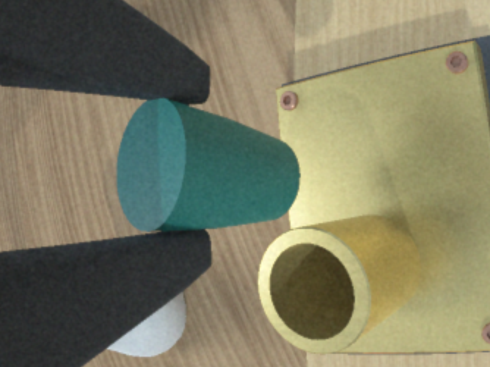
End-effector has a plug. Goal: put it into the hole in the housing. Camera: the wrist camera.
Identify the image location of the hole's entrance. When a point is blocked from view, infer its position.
(309,292)
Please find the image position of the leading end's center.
(268,179)
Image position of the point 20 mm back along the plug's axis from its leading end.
(195,170)
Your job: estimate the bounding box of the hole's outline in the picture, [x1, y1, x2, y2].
[269, 243, 354, 339]
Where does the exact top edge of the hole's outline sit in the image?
(298,243)
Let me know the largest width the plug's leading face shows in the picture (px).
82
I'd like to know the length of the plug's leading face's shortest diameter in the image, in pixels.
59
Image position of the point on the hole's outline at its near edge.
(353,286)
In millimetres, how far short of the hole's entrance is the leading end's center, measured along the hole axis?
3.3 mm
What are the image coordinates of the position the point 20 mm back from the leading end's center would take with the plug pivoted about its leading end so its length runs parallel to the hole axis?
(203,179)
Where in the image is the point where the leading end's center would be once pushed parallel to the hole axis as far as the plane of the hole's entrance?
(277,179)
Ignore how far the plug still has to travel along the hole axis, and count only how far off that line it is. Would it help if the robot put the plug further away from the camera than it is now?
No
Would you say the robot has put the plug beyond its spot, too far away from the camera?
Yes
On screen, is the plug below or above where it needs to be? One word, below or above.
above
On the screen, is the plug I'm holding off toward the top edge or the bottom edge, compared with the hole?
top
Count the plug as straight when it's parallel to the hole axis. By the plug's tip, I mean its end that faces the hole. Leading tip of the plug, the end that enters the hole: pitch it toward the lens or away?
Away
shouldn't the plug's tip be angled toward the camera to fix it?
no
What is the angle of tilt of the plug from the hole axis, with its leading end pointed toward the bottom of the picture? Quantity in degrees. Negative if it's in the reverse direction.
6
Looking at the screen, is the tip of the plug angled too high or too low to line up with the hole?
Too low
